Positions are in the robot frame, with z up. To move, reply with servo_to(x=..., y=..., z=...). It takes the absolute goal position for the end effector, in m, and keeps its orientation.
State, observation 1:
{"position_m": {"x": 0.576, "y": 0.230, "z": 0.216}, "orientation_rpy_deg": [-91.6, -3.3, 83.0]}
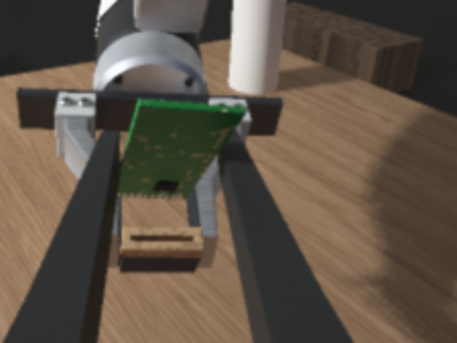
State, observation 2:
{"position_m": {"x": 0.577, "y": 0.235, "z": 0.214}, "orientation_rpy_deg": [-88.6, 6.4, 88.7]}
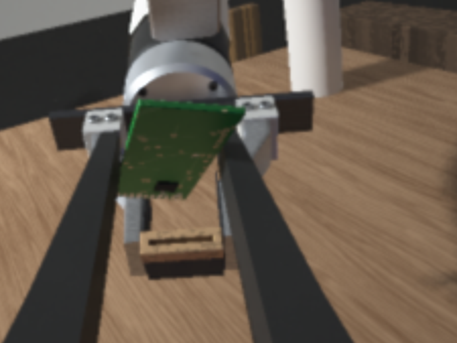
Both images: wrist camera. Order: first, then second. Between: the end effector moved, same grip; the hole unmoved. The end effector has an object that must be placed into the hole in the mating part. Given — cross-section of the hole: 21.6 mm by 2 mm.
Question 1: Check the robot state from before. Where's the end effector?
{"x": 0.577, "y": 0.235, "z": 0.214}
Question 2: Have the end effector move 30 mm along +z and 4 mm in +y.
servo_to(x=0.577, y=0.239, z=0.244)
